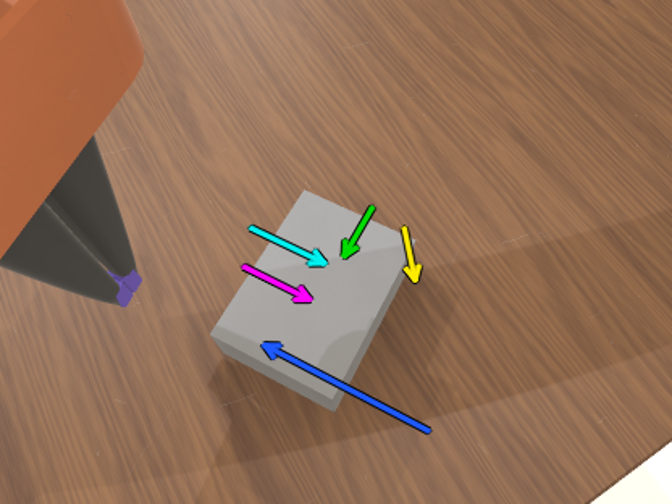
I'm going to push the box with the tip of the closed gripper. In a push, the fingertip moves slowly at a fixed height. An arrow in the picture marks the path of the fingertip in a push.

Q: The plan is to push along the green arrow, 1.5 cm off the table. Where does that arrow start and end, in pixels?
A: From (372, 207) to (344, 255)

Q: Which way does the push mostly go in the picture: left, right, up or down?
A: down

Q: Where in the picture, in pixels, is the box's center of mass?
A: (318, 297)

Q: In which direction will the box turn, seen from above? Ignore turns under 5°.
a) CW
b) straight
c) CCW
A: b
